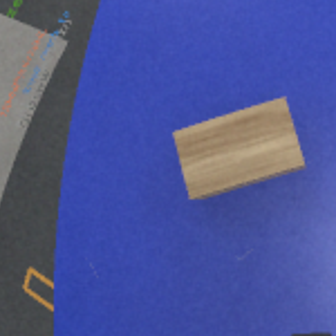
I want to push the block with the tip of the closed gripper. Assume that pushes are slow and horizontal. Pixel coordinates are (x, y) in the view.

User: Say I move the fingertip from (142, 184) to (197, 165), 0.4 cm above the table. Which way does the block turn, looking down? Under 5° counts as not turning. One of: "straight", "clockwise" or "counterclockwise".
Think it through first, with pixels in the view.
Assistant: In the view, it goes mostly right.
The center of mass is at (240, 150).
The push's line passes through the center of mass.
Pushing right, through the center of mass, slides it with almost no turn.
Answer: straight
